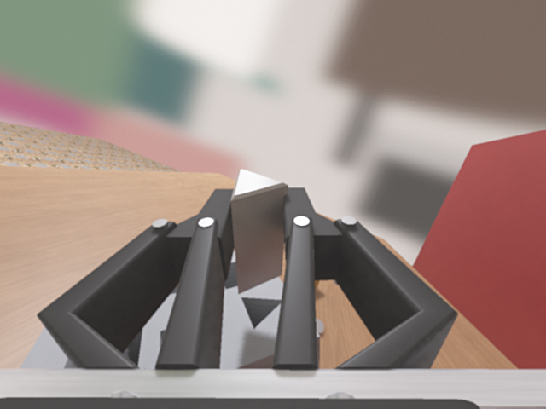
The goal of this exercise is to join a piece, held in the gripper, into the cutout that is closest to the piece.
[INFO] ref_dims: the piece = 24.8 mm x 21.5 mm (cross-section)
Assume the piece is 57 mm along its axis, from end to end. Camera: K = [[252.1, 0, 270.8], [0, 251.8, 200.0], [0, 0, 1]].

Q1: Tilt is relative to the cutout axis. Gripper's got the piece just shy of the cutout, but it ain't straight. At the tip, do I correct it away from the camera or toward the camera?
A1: Toward
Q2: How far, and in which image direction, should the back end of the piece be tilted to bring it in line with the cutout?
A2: 3° to the left
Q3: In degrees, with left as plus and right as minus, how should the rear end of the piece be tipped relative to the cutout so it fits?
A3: +3°
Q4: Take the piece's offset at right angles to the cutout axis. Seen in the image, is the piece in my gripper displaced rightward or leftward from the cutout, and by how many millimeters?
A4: Leftward, 1.2 mm
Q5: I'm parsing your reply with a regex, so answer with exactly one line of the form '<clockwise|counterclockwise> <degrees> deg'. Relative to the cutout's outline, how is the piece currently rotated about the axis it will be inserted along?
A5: clockwise 22 deg
